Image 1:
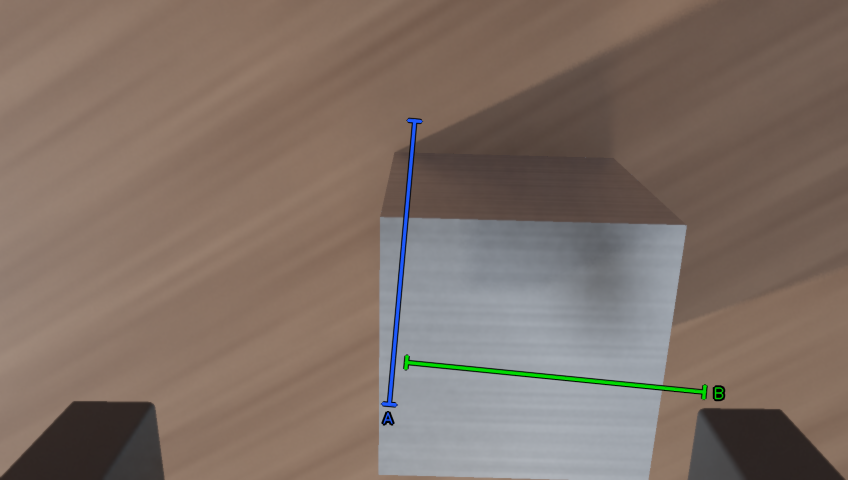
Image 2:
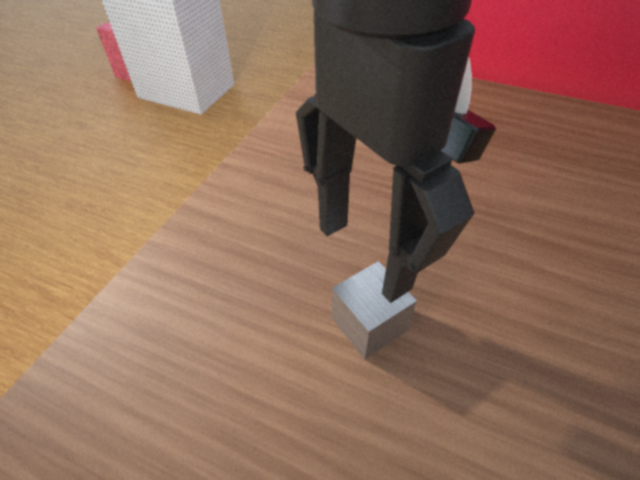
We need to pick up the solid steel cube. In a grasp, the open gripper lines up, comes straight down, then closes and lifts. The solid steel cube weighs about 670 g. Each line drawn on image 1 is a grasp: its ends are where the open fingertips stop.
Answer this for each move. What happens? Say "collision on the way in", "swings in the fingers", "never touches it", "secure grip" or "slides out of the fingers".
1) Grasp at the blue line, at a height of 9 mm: secure grip
